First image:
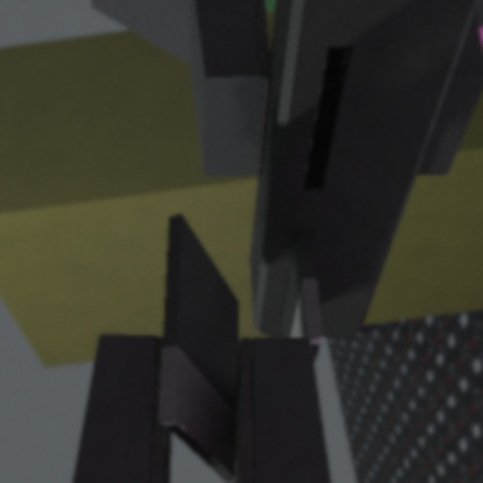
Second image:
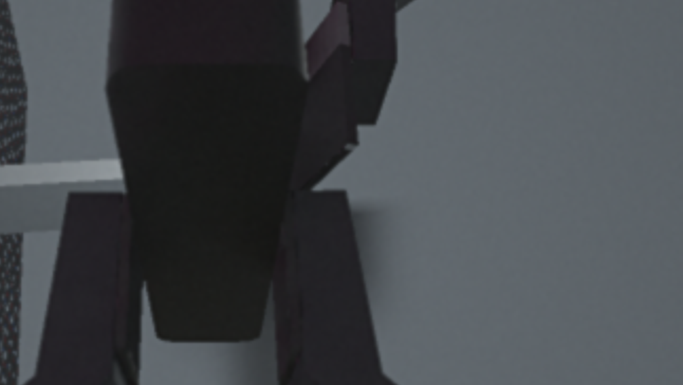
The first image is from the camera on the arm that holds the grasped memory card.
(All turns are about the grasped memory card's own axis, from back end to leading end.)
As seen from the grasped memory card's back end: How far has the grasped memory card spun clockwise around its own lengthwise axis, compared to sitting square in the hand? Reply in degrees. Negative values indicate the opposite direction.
-22
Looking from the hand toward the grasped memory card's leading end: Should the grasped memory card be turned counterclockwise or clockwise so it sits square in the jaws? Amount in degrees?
clockwise, 22 degrees
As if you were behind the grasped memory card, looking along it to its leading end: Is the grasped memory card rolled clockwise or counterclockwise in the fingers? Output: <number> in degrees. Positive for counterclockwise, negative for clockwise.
22
